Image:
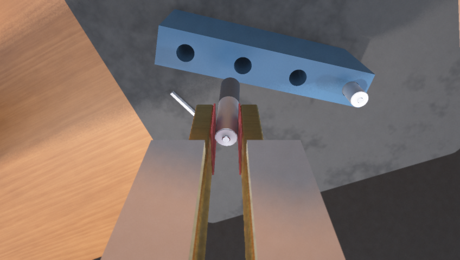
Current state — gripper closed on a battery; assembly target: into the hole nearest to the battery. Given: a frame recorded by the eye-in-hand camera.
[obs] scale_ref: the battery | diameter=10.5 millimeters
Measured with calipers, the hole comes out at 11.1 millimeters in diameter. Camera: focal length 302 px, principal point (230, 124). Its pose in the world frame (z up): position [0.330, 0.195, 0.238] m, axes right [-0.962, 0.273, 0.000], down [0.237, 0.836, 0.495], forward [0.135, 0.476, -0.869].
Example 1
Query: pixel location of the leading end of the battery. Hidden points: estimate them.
(230, 85)

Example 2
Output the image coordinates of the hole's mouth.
(242, 65)

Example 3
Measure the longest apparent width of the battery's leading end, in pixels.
18 px

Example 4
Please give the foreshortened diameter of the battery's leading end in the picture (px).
15 px

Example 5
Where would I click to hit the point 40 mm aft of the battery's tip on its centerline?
(226, 132)

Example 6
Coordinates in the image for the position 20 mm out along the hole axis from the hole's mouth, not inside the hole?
(244, 77)

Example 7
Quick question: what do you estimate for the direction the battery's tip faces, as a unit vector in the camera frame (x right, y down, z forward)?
[0.04, -0.63, 0.77]

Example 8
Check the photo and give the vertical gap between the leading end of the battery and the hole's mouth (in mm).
23.2 mm

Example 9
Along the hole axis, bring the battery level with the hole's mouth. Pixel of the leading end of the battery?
(230, 71)

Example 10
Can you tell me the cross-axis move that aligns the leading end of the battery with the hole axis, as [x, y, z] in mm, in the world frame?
[-8.3, -1.2, 0.0]

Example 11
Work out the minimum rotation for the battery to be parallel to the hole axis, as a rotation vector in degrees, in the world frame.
[8, -5, 0]

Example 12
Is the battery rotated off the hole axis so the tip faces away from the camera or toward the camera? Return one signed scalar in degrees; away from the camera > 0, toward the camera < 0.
-9

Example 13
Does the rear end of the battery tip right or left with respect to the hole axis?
left

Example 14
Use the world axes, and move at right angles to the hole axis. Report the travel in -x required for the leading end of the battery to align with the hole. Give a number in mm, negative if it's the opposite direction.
8.3

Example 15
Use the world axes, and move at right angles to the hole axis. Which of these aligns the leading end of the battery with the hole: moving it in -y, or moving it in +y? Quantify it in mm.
-y, 1.2 mm

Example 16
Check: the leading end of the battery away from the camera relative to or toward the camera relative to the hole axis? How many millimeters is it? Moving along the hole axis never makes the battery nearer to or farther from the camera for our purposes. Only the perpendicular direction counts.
away, 2.9 mm

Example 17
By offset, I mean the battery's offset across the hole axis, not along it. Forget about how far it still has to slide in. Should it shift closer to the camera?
Yes
